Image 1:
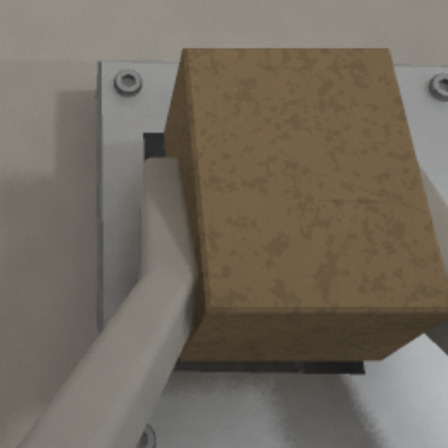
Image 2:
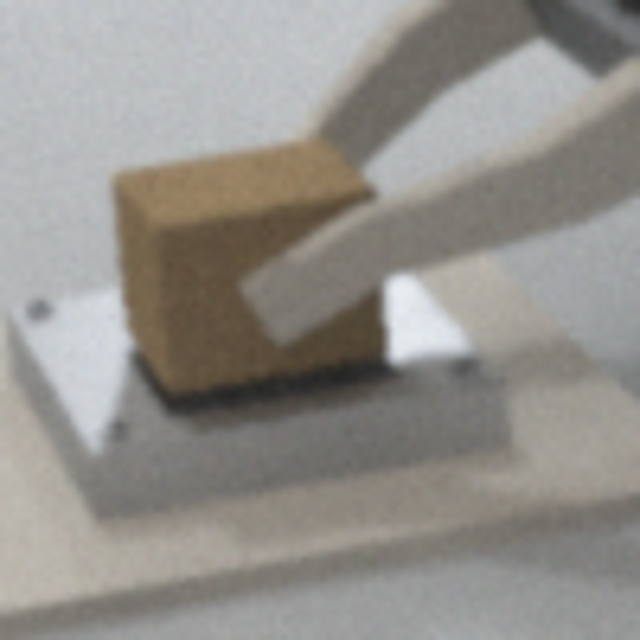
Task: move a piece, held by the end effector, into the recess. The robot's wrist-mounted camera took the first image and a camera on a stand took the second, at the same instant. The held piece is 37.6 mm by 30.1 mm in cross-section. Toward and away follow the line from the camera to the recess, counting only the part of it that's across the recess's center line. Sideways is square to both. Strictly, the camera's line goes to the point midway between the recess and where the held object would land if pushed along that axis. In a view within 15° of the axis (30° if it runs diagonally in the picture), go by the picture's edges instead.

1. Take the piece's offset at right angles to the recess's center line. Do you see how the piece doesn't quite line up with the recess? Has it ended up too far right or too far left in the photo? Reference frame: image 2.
It's ended up too far left.

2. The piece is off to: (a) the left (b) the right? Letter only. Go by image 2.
a

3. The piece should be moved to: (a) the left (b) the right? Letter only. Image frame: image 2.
b

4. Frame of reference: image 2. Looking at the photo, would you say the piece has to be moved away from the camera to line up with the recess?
No

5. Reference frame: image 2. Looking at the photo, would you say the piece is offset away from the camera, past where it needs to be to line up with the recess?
Yes
